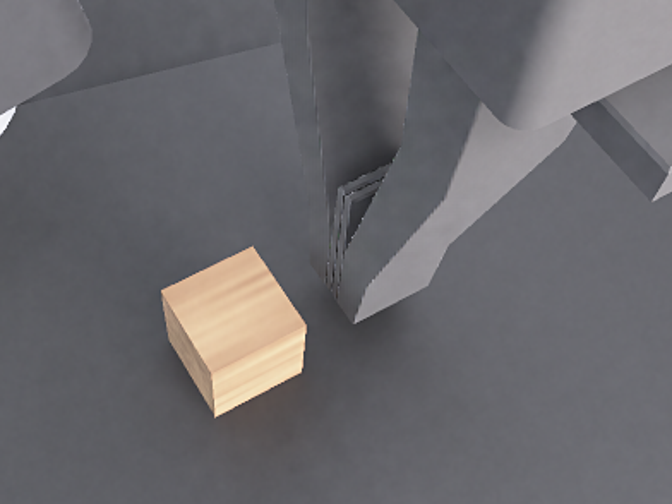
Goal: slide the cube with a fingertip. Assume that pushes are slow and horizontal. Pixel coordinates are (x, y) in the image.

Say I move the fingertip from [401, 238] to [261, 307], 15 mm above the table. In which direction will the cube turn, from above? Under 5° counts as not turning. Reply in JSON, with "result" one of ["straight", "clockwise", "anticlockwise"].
{"result": "straight"}
